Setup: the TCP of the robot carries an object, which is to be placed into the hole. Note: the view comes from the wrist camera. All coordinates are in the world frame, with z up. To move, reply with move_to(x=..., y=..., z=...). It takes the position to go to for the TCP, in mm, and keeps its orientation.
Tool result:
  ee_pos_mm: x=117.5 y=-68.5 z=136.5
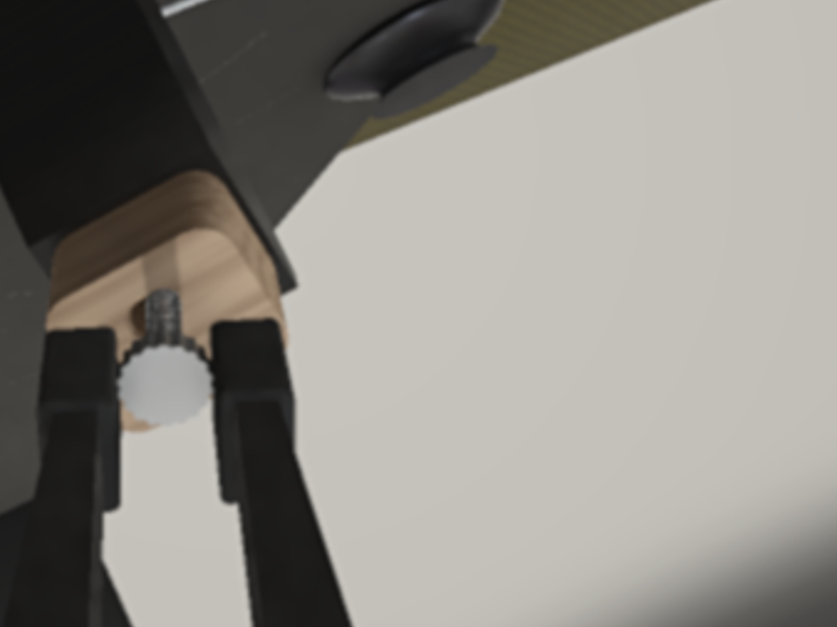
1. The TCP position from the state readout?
x=117.5 y=-68.5 z=136.5
